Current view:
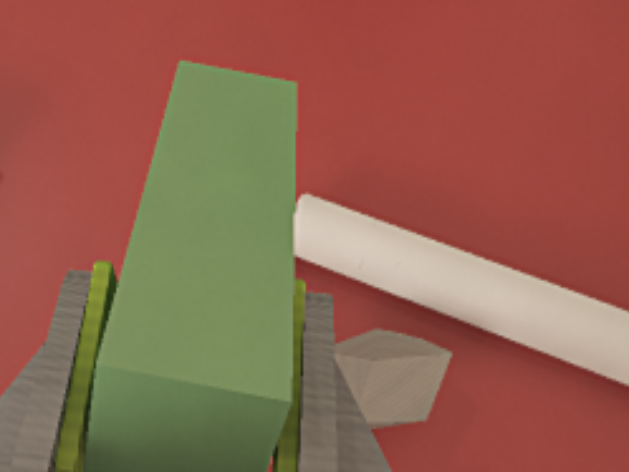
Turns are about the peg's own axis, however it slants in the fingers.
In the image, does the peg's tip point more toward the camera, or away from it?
Away
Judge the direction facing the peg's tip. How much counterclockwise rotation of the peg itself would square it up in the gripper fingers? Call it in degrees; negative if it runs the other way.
-8
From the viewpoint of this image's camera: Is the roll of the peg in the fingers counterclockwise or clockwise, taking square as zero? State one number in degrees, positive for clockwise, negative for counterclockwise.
8
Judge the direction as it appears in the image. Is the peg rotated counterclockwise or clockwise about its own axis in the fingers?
Clockwise
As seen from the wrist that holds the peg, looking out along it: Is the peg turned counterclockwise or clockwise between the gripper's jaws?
Clockwise
